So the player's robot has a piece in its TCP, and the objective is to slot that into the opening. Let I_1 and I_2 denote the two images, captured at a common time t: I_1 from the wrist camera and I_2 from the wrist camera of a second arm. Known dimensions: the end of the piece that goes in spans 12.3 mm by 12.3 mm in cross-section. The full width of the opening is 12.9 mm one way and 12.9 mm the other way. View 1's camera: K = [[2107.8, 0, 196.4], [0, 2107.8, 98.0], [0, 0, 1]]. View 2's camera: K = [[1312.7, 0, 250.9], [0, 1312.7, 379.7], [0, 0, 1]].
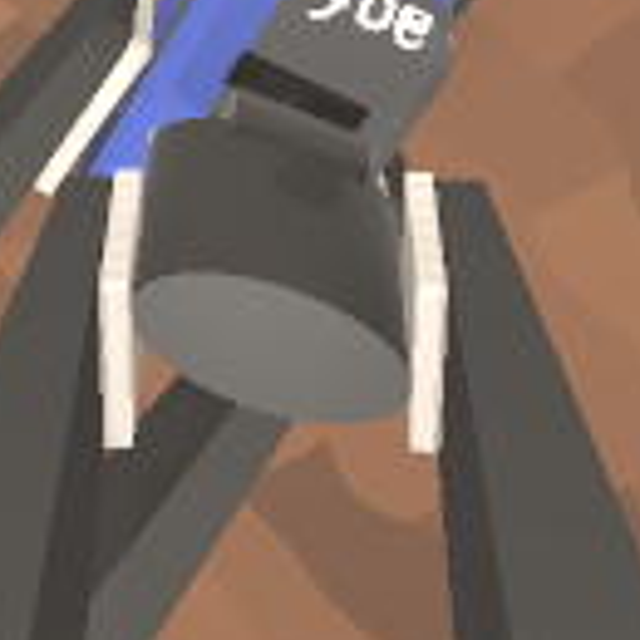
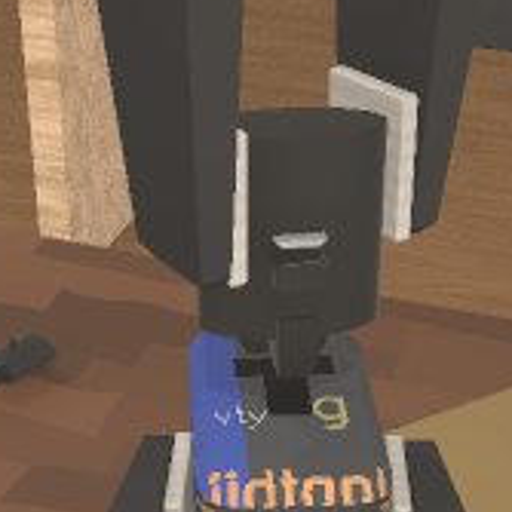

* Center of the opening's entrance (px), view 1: (273, 132)
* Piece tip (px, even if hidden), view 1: (273, 155)
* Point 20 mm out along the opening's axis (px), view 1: (262, 264)
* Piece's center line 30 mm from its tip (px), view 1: (271, 344)
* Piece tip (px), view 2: (287, 359)
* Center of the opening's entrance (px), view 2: (286, 385)
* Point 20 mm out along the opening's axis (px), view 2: (290, 247)
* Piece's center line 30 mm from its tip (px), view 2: (290, 129)
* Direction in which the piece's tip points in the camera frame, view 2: [0.00, 0.87, 0.49]
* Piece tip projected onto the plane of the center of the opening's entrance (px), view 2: (287, 384)
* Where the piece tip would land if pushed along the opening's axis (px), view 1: (275, 131)

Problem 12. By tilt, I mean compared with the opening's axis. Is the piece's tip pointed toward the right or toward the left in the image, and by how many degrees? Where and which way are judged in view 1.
Toward the left, 2°

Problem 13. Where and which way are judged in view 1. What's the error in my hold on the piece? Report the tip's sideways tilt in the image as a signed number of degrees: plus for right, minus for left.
-2°

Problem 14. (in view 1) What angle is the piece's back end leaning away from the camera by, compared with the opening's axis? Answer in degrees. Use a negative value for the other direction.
-5

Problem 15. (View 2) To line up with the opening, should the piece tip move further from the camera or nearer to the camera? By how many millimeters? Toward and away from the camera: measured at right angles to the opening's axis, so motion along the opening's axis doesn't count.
0 mm
